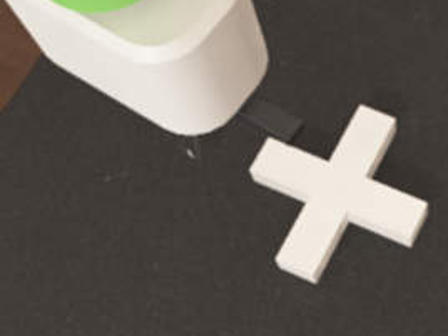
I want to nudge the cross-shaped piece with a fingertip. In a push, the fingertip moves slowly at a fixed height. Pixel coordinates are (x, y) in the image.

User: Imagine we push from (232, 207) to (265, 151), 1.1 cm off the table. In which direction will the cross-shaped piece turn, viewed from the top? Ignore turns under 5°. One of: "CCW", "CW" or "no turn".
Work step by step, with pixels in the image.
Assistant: In the image, it goes mostly up.
The center of mass is at (338, 191).
The push's line passes left of the center of mass.
Pushing up, left of the center of mass, turns it clockwise.
Answer: CW
